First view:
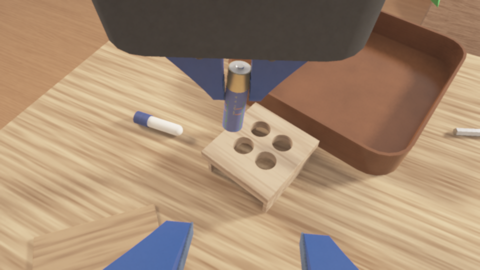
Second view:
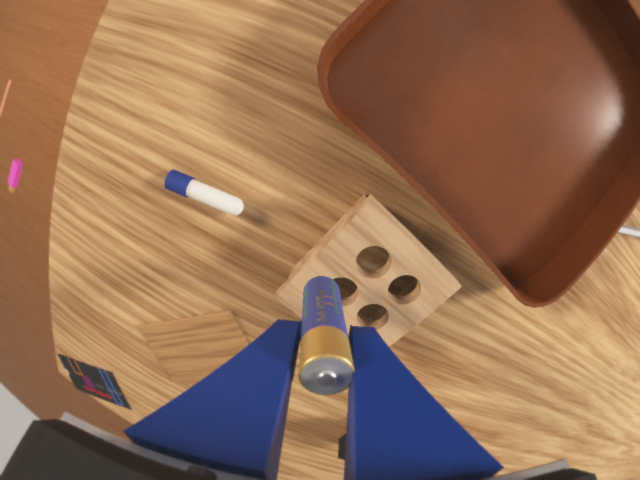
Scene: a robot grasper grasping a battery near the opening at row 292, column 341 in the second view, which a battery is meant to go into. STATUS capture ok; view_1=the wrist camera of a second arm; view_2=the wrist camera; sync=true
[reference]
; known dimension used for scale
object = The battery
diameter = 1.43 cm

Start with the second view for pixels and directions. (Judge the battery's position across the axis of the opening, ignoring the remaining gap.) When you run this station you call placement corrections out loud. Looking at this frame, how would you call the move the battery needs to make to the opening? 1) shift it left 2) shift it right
2

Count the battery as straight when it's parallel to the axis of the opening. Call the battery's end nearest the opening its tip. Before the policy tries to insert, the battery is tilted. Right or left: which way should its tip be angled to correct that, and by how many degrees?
Right, 5 degrees

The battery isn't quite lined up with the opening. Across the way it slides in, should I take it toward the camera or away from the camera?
away

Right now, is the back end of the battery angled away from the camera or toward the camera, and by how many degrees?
Toward the camera, 5 degrees

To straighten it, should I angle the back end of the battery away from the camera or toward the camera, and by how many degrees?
Away from the camera, 5 degrees

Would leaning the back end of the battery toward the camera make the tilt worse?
Yes
